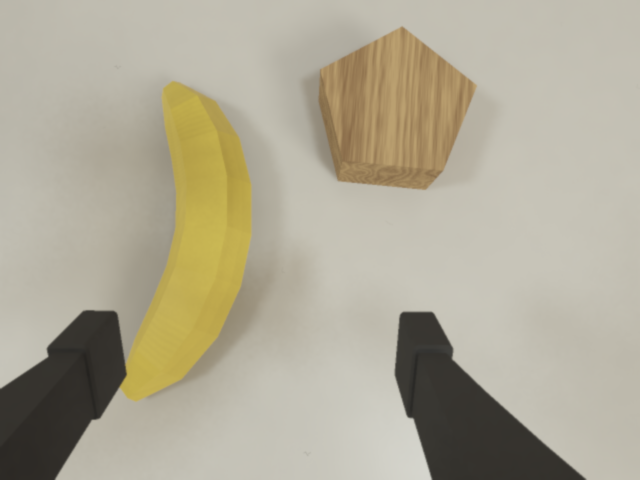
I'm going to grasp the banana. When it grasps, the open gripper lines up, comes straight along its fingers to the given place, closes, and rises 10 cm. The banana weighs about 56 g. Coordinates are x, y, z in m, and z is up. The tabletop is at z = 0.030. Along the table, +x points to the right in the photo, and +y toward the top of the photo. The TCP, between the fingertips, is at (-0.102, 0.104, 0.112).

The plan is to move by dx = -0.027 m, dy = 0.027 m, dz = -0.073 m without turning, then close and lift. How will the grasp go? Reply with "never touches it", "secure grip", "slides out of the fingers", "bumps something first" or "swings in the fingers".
secure grip

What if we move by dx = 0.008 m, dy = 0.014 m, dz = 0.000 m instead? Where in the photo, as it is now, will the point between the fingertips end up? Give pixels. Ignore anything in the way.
(299, 280)

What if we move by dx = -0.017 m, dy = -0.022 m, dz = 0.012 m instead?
(163, 468)

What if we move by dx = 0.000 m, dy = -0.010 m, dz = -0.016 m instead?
(266, 379)

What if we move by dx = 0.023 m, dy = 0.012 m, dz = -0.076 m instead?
(337, 304)

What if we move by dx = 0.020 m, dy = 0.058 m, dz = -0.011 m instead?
(343, 124)

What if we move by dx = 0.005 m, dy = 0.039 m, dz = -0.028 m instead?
(290, 208)

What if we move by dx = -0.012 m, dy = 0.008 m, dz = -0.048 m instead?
(238, 311)

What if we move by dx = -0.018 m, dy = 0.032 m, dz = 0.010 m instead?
(177, 191)
